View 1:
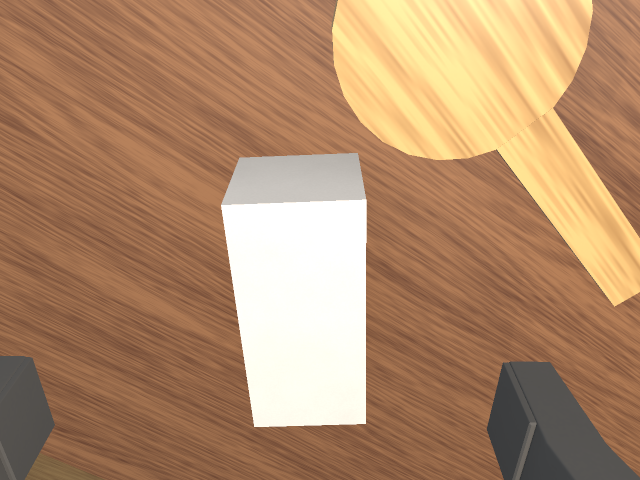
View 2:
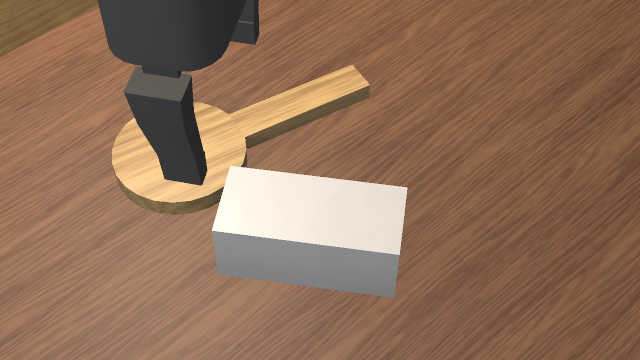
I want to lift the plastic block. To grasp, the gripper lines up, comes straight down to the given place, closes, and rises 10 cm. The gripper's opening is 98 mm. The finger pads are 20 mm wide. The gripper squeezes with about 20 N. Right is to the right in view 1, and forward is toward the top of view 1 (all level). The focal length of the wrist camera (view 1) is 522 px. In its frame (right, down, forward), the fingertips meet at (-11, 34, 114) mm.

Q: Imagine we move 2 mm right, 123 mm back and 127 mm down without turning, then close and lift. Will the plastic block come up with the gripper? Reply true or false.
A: false

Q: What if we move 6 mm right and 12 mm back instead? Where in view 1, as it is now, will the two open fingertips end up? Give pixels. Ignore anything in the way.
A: (85, 431) and (513, 436)
